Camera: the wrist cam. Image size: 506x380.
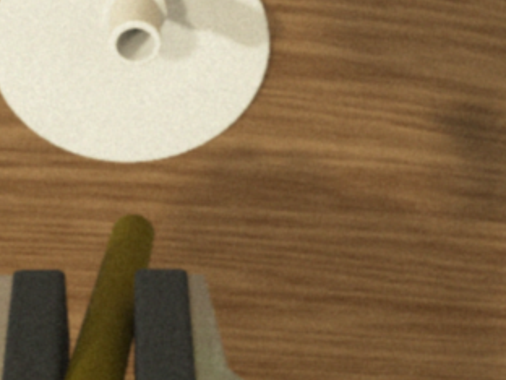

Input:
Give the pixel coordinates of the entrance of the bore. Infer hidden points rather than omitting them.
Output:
(135, 44)
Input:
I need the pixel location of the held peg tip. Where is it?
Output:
(133, 233)
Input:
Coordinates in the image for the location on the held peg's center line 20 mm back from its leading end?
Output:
(119, 287)
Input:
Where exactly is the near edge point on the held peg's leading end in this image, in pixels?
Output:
(133, 214)
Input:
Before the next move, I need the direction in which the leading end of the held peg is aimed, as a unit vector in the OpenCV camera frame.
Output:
[0.09, -0.57, 0.82]
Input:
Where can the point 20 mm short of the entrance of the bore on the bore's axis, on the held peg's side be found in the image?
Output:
(136, 87)
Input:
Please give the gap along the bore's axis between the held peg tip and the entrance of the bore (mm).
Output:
69.1
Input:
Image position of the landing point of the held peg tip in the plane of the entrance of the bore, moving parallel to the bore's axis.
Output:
(129, 42)
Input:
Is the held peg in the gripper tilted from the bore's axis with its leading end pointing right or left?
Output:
right
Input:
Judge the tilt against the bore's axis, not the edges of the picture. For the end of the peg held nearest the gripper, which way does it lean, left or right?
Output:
left
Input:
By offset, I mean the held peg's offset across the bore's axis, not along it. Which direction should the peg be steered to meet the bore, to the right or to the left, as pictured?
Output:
It should be steered to the right.
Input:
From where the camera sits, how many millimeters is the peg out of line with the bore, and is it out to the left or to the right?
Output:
1.4 mm, to the left
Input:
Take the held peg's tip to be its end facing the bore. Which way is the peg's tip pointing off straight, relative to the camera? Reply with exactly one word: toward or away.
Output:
away
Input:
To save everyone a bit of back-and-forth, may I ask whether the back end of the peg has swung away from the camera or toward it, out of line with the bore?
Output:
Toward
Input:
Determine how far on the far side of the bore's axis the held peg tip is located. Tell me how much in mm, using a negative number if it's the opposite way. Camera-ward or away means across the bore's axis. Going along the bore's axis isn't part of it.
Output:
-0.6
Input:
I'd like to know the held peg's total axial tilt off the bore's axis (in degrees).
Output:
19
